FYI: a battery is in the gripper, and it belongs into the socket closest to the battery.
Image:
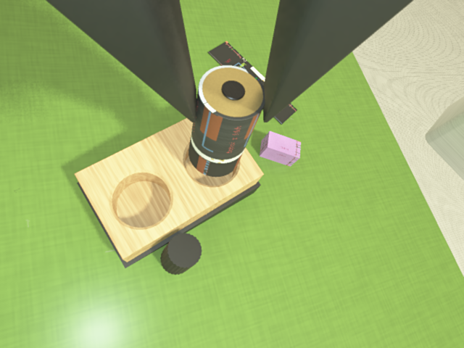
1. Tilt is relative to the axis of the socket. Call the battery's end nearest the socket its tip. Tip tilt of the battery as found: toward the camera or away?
As found, the tip is tilted 8° toward the camera.
